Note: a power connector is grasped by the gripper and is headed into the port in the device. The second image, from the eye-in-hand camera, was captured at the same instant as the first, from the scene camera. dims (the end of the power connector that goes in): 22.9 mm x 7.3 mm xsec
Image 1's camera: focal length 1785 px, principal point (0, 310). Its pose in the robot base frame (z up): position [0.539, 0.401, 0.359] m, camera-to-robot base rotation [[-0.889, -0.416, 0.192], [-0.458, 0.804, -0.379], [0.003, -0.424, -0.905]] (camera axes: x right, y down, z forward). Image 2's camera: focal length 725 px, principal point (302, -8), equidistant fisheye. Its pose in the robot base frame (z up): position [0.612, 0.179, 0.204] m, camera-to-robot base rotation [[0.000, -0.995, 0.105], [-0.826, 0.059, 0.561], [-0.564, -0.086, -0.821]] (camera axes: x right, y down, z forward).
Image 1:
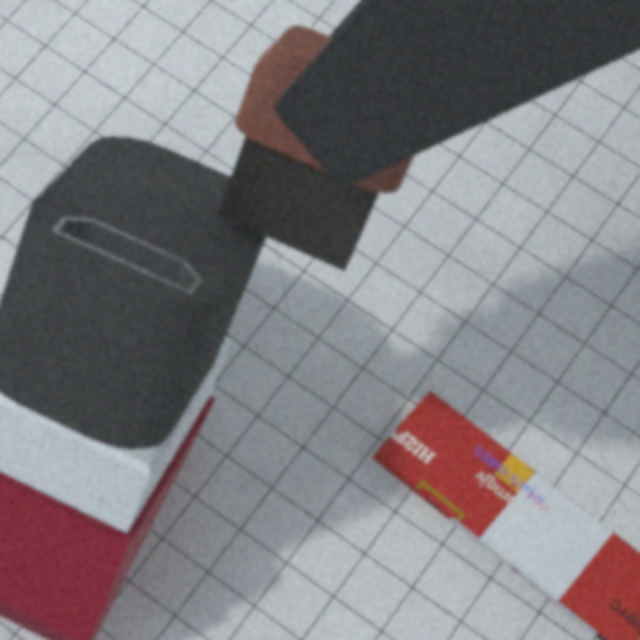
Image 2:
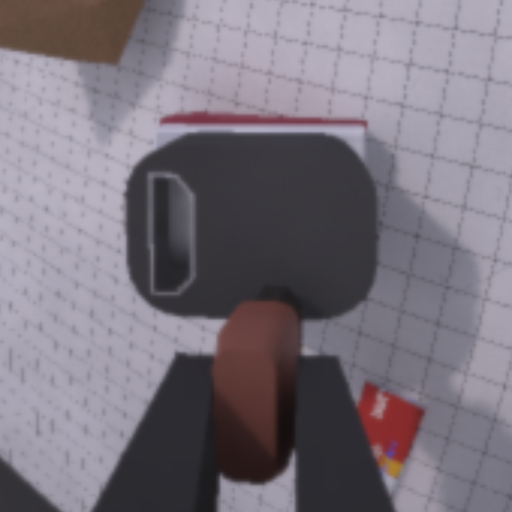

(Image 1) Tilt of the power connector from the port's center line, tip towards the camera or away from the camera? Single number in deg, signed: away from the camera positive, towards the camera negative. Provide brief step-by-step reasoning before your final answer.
Tip at (286, 232)
10 mm back along its center line: (304, 185)
If it were straight, that would be at (307, 182)
The difference has a component of 3.8 px towards the camera
At about 2.64 px/mm, that's 3.8 / 2.64 = 1.4 mm
Its tail end leans asin(1.4 / 10) = 8° that way, so its tip points away from the camera
Answer: 8

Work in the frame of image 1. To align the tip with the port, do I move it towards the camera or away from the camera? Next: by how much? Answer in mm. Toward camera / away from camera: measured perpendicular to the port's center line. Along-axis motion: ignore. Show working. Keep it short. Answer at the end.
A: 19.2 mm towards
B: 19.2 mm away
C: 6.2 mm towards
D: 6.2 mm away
Image 1: tip at (286, 232), port at (129, 250)
Image 2: tip at (284, 341), port at (171, 235)
Let g be the gap along the axis, d the offset away from image 1's camera, and s the offset to the right in image 1
s ≈ 22.5 mm
In image 1 it looks 11.6 mm out along the axis: 0.87 g + 0.49 d - 0.02 s = 11.6
In image 2 it looks 3.5 mm out along the axis: 0.29 g - 0.67 d + 0.69 s = 3.5
Solving: g = 3.0 mm, d = 19.2 mm
Answer: A

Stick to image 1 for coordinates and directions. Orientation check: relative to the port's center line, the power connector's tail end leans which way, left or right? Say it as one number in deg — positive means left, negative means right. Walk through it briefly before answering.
Tip at (286, 232)
10 mm back along its center line: (304, 185)
If it were straight, that would be at (307, 182)
The difference has a component of 1.4 px left
At about 6.19 px/mm, that's 1.4 / 6.19 = 0.2 mm
Its tail end leans asin(0.2 / 10) = 1° that way, so its tip points right
Answer: 1

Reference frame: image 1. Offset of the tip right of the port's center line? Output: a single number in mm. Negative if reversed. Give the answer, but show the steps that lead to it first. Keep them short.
Tip at (286, 232), port at (129, 250)
Gap along the axis ≈ 3.2 mm
Pushed straight in, it lands at (279, 248)
Its miss has a component of 138.3 px right
Scale that way ≈ 6.15 px/mm
Offset = 138.3 / 6.15 = 22.5 mm
Answer: 22.5

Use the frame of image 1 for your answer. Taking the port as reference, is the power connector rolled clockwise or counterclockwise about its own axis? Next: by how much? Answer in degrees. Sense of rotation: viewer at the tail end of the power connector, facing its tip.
0°
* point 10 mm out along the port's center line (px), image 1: (149, 198)
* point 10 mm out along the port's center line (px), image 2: (162, 248)
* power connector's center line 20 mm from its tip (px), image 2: (263, 382)
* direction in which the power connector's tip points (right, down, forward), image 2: [0.15, 0.11, 0.98]
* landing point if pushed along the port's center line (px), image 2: (284, 335)
